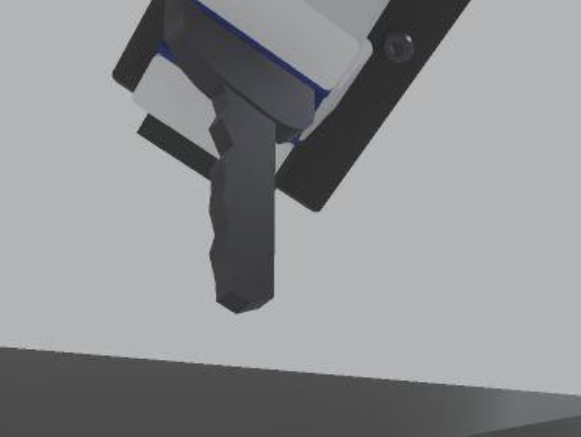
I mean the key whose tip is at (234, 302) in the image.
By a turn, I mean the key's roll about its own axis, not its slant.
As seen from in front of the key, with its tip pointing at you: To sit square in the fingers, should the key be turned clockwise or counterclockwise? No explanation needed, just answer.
counterclockwise

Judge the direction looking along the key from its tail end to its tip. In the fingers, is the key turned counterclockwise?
yes
